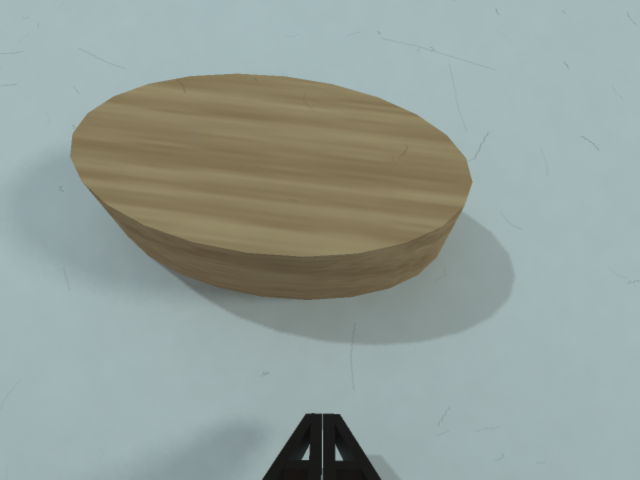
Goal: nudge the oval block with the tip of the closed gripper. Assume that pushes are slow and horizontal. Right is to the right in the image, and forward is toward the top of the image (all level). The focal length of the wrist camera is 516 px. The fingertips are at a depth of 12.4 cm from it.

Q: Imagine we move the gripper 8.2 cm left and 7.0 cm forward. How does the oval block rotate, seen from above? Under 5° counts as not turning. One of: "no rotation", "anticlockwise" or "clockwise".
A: no rotation

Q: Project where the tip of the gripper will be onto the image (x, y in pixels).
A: (43, 173)

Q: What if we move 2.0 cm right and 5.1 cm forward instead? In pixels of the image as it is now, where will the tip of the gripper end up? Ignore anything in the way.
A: (394, 229)

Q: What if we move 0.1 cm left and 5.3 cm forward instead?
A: (317, 223)
